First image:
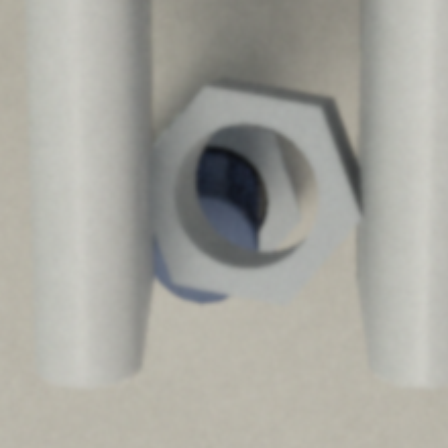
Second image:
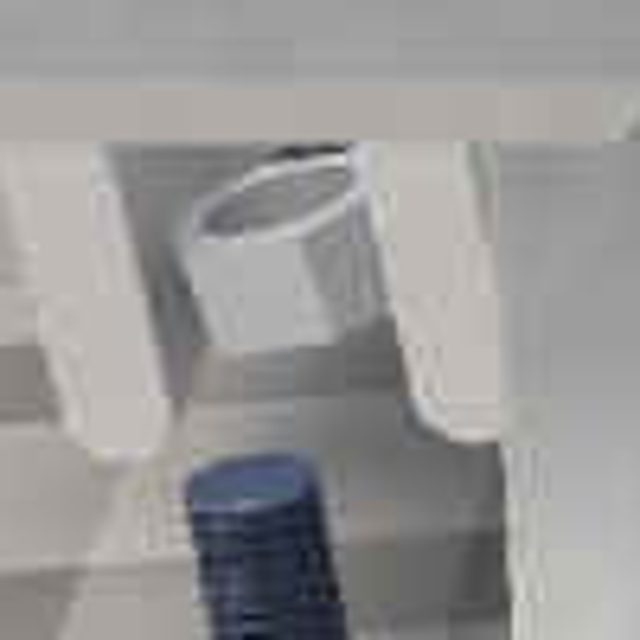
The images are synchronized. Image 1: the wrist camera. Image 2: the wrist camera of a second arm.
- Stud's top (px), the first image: [202, 249]
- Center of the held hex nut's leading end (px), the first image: [263, 182]
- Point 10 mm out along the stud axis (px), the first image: [196, 283]
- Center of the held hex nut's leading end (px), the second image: [318, 307]
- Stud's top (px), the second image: [248, 478]
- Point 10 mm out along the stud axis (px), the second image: [206, 264]
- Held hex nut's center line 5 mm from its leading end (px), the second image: [279, 202]
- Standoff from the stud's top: 6.0 mm
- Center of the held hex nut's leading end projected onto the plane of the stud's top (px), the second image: [342, 432]
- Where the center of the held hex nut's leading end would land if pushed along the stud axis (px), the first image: [264, 166]

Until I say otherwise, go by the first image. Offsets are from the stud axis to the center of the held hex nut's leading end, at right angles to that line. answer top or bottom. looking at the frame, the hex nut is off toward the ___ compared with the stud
top

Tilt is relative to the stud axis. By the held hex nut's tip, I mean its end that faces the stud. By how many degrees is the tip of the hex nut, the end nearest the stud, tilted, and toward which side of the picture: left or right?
9° to the right

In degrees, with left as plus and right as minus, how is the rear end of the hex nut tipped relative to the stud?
+9°
